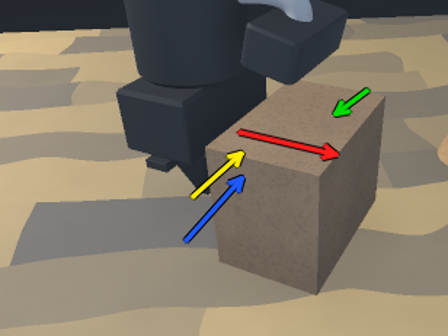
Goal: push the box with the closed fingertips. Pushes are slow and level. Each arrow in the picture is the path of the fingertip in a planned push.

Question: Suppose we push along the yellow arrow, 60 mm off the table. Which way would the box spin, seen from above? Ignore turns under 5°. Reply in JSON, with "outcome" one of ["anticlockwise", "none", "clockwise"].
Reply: {"outcome": "clockwise"}
